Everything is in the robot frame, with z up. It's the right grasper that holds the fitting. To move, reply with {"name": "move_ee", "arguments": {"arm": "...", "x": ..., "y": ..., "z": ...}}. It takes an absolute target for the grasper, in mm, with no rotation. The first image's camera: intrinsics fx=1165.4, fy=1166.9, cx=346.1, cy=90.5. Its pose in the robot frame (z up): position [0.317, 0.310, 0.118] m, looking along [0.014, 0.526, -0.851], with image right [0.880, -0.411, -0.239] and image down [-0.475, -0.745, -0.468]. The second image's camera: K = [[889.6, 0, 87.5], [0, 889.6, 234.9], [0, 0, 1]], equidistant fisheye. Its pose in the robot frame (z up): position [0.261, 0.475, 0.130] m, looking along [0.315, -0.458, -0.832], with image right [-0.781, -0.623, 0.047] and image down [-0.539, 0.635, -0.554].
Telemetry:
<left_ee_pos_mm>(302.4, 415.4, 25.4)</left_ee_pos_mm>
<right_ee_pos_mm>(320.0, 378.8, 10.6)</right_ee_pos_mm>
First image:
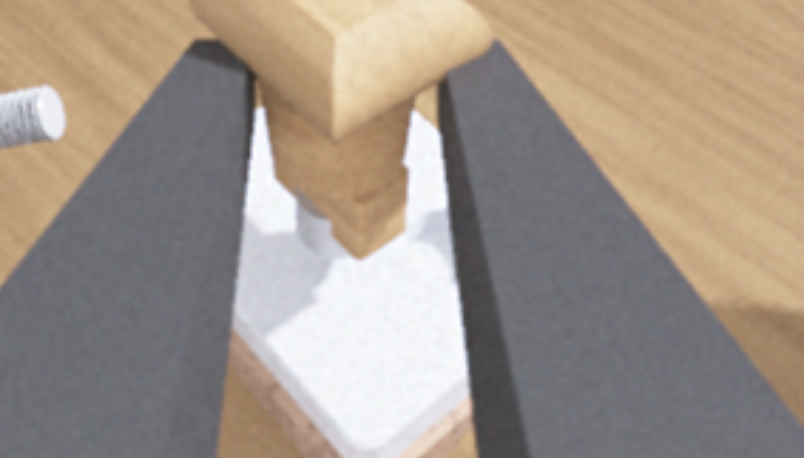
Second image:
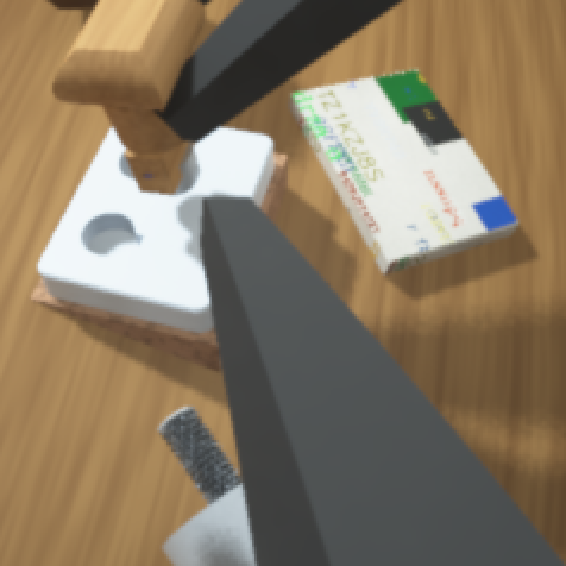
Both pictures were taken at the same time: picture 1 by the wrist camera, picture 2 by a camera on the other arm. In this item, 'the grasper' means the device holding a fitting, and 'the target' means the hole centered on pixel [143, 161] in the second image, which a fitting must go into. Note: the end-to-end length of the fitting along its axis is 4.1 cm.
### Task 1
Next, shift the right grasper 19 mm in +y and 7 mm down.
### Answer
{"name": "move_ee", "arguments": {"arm": "right", "x": 320.0, "y": 397.8, "z": 3.6}}

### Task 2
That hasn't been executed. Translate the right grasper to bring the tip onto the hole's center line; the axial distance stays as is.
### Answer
{"name": "move_ee", "arguments": {"arm": "right", "x": 332.6, "y": 373.9, "z": 7.8}}
